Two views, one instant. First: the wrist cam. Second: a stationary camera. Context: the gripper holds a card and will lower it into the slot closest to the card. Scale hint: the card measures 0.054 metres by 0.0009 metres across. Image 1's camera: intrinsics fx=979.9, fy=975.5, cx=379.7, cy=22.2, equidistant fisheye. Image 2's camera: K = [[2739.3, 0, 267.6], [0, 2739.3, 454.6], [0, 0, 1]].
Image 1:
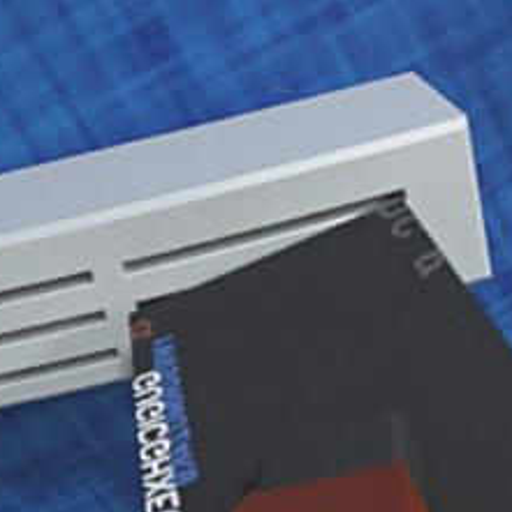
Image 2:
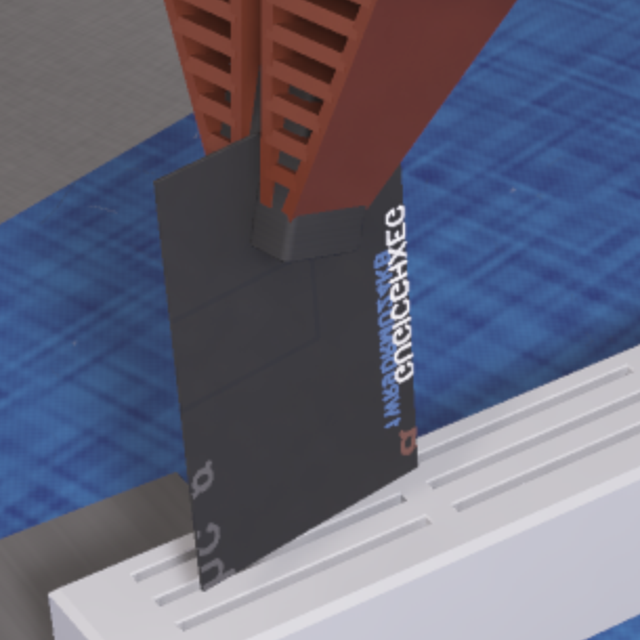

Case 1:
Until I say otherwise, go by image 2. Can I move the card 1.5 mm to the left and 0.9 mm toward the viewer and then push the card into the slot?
No. Swing the card's back end 2° toward the viewer, pivoting on its tip. Roll it 10° clockwise, as seen from its back end. Then make that move, and push it straight in.
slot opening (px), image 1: [265, 233]
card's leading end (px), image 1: [265, 257]
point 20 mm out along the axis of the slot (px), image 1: [284, 279]
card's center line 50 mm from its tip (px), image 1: [326, 423]
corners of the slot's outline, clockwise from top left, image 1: [121, 263], [404, 189], [406, 201], [125, 275]
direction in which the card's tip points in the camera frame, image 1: [-0.27, -0.24, 0.93]
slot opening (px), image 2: [307, 571]
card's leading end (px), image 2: [312, 527]
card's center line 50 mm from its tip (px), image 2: [293, 302]
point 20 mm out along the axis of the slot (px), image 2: [301, 488]
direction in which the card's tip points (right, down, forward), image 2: [0.08, 0.82, 0.57]
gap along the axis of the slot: 9.8 mm
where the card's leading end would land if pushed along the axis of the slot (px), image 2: [314, 568]
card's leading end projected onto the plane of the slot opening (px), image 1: [256, 235]
